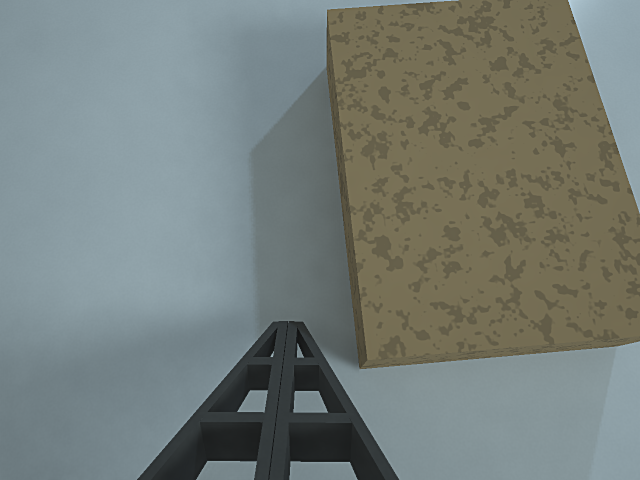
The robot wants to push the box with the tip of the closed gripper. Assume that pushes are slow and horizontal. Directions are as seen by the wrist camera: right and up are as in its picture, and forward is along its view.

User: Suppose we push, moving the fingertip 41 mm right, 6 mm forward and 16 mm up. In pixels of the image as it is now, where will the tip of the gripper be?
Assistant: (424, 272)

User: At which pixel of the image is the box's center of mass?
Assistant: (467, 172)

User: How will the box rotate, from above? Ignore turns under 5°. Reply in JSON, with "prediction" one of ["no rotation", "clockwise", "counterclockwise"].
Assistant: {"prediction": "counterclockwise"}
